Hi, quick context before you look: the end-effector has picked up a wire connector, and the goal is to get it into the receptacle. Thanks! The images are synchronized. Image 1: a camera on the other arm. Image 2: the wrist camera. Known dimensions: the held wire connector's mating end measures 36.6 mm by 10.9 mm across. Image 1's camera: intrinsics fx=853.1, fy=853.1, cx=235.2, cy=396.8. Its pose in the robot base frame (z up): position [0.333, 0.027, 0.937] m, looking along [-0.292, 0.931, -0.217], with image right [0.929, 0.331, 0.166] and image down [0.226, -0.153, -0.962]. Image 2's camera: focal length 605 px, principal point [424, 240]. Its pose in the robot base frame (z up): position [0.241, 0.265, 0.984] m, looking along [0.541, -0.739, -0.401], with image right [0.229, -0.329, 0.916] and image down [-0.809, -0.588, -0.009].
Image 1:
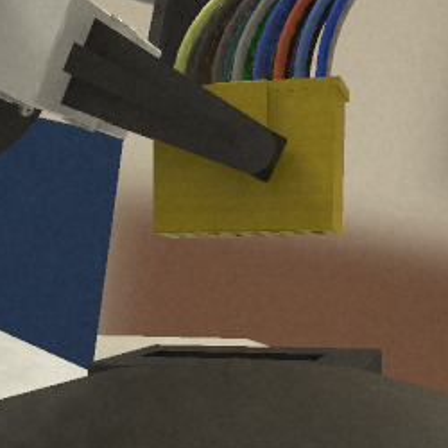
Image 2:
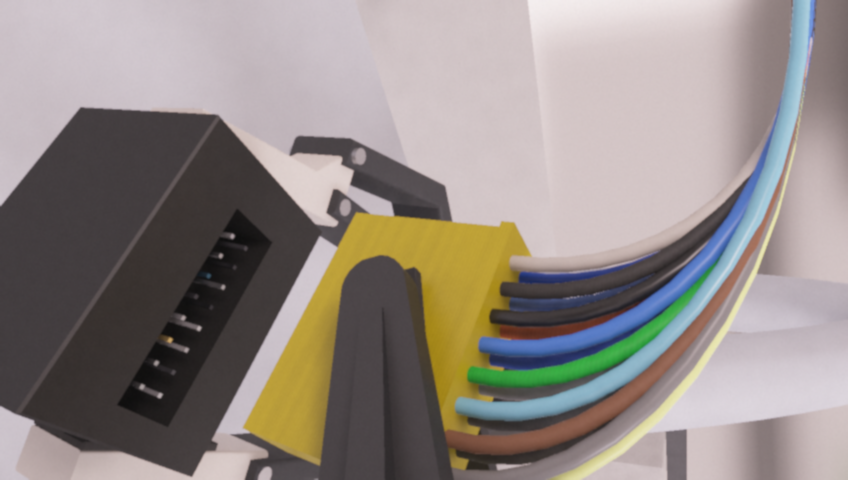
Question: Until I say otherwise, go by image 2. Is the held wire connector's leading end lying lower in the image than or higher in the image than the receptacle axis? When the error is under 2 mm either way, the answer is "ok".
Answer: higher
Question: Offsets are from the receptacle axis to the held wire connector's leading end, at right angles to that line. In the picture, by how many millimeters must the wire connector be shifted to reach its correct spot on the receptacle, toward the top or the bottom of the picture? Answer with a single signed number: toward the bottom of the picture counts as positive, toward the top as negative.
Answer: +3.2 mm
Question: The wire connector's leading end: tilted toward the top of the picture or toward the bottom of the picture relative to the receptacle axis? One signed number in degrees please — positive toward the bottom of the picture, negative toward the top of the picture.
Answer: +1.1
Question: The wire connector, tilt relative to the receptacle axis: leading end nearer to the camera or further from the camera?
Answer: further
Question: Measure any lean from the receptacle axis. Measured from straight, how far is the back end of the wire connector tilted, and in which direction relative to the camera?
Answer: 4.1°, toward the camera
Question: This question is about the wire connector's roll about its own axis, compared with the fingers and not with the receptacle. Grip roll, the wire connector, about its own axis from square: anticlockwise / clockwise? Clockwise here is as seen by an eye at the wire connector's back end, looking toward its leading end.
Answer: clockwise
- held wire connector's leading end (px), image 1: [247, 234]
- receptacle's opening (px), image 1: [232, 355]
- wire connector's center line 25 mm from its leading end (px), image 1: [249, 107]
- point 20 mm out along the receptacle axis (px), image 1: [231, 257]
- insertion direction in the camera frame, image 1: [0.01, 0.99, 0.16]
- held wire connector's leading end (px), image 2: [321, 327]
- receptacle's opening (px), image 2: [203, 314]
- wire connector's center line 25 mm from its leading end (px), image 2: [460, 360]
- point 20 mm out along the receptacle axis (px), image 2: [289, 339]
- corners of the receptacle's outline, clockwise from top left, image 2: [237, 208], [272, 242], [167, 427], [116, 405]
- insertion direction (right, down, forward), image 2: [-0.86, -0.14, 0.49]
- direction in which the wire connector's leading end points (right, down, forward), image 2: [-0.83, -0.10, 0.55]
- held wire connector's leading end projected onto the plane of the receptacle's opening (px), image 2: [213, 297]
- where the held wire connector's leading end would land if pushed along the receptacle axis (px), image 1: [248, 355]
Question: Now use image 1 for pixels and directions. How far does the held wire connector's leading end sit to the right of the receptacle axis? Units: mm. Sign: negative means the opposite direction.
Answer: +3.2
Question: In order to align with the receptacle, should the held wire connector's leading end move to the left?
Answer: yes
